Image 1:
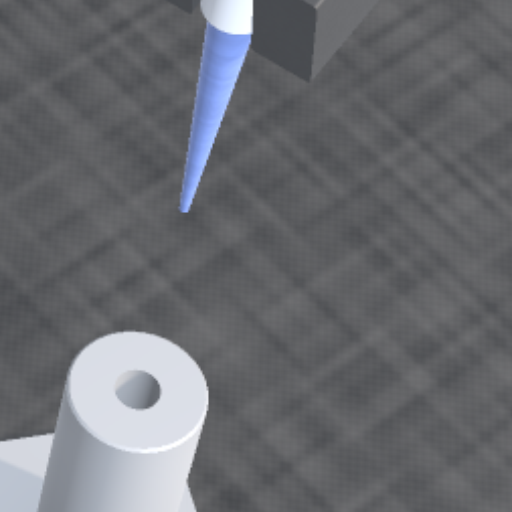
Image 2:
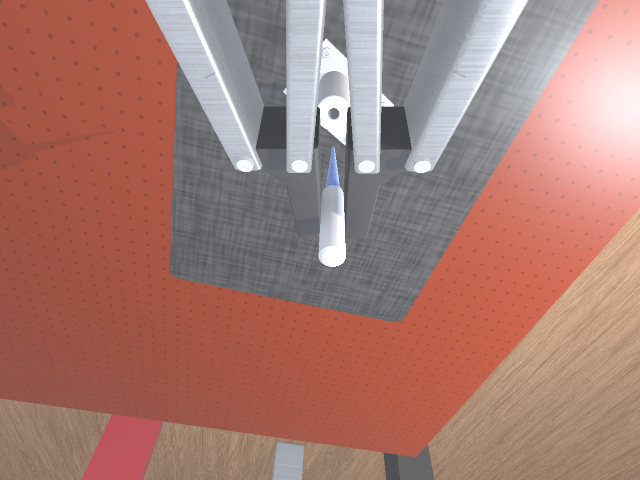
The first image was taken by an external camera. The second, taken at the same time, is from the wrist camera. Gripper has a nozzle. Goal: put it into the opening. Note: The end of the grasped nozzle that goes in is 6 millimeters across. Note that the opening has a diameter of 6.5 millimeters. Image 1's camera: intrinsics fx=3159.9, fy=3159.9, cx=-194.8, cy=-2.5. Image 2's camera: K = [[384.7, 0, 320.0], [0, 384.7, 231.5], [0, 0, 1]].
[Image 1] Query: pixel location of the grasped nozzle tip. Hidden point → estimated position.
x=183, y=208

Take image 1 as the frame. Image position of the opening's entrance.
x=137, y=389

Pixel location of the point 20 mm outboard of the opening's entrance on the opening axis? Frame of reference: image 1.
x=158, y=308

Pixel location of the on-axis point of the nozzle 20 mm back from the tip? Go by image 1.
x=208, y=113

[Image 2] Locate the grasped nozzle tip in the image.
x=333, y=147

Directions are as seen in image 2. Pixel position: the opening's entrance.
x=333, y=113

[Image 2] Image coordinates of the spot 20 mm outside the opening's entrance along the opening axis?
x=333, y=128

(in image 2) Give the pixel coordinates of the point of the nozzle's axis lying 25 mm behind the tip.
x=332, y=174

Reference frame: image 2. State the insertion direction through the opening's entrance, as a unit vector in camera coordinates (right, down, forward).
[0.03, -0.61, 0.79]

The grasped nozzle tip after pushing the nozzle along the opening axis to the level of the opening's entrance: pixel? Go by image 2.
x=333, y=113

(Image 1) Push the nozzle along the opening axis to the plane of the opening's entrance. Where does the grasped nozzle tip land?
x=137, y=389
